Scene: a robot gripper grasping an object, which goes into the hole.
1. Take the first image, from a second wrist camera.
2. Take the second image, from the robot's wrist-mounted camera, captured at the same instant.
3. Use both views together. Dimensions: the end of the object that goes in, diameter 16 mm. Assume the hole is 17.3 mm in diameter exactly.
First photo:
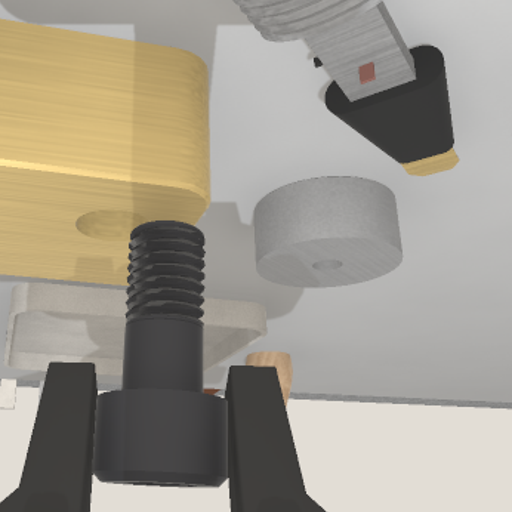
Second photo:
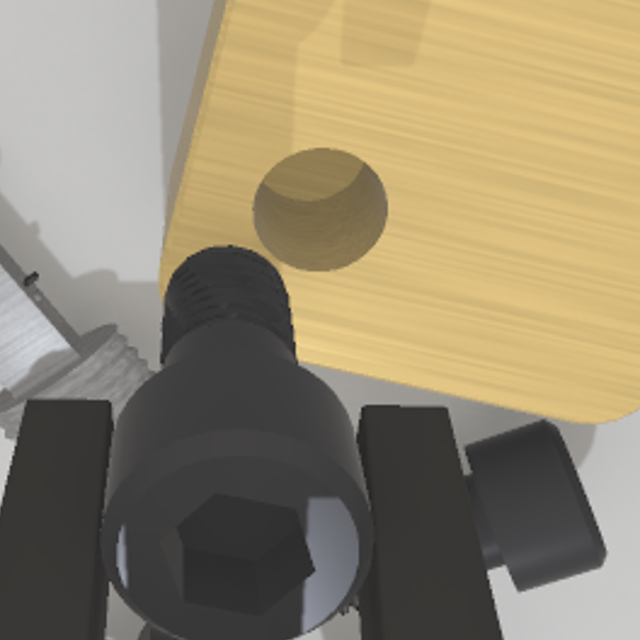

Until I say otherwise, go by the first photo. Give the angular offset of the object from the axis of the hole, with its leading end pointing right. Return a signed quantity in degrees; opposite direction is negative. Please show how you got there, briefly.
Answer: Leading end at (167, 235)
30 mm back along its center line: (162, 378)
If it were straight, that would be at (166, 378)
The difference has a component of 3.5 px left
At about 5.21 px/mm, that's 3.5 / 5.21 = 0.7 mm
Its tail end leans asin(0.7 / 30) = 1° that way, so its leading end points right
Answer: 1
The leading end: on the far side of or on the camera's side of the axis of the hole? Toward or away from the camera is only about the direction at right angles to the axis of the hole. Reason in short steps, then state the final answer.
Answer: The first photo: leading end at (167, 235), hole at (113, 226)
The second photo: leading end at (226, 299), hole at (320, 211)
Let g be the gap along the axis, d the offset away from the first photo's camera, and s the offset to the right in the first photo
s ≈ 11.6 mm
In the first photo it looks 1.3 mm out along the axis: 0.91 g + 0.41 d - 0.02 s = 1.3
In the second photo it looks 8.8 mm out along the axis: 0.4 g - 0.89 d - 0.21 s = 8.8
Solving: g = 6.1 mm, d = -9.9 mm
Answer: Camera's side
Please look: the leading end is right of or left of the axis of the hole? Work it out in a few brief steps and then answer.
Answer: Leading end at (167, 235), hole at (113, 226)
Gap along the axis ≈ 6.1 mm
Pushed straight in, it lands at (167, 208)
Its miss has a component of 53.2 px right
Scale that way ≈ 4.58 px/mm
Offset = 53.2 / 4.58 = 11.6 mm
Answer: Right
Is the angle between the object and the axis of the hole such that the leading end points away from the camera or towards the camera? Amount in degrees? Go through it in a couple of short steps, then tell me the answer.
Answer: If it were straight, the object would be seen about 66° from end-on
It's seen about 66° from end-on
Its tail end leans 66 - 66 = 0°
Answer: 0°
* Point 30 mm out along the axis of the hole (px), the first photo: (108, 357)
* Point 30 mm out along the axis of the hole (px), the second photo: (340, 324)
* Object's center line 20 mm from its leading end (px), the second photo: (229, 382)
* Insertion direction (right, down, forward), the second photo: [0.03, -0.42, 0.91]
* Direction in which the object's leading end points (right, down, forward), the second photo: [0.01, -0.42, 0.91]
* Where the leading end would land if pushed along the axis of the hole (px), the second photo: (226, 277)
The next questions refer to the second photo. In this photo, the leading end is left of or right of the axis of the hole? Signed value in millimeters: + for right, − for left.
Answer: -12.8
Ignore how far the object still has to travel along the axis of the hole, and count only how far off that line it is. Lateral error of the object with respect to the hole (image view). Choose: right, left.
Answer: Left
